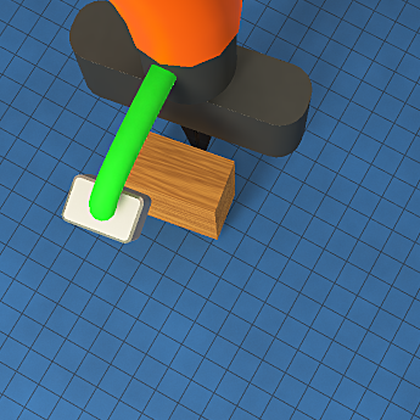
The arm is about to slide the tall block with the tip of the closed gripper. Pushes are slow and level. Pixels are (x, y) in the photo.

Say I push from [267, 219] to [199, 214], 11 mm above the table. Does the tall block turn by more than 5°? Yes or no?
Yes

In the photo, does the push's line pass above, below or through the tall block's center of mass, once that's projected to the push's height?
Below it

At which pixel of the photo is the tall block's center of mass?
[178, 185]

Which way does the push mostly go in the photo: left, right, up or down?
left
